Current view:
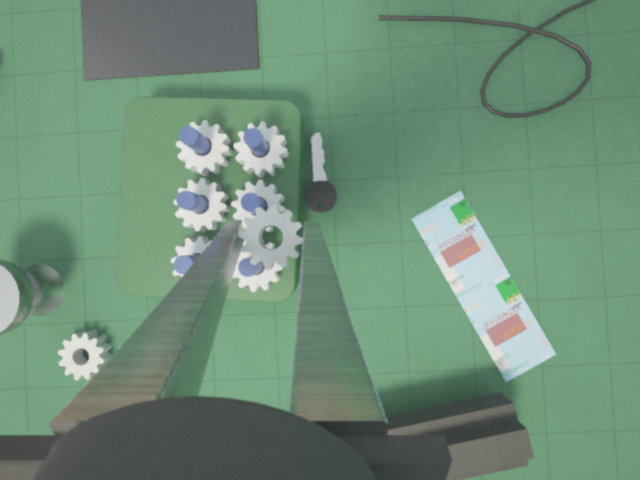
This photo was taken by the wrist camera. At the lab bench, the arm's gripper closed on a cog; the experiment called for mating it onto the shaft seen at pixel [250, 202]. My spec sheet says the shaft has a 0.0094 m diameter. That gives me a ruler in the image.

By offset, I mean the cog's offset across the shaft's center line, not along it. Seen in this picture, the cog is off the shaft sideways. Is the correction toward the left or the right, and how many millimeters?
Toward the left, 12.3 mm
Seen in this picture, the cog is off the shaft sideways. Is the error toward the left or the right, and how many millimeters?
Toward the right, 12.3 mm
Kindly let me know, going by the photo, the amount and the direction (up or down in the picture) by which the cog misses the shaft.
Down, 17.2 mm
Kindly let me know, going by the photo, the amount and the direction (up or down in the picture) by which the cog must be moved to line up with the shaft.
Up, 17.2 mm
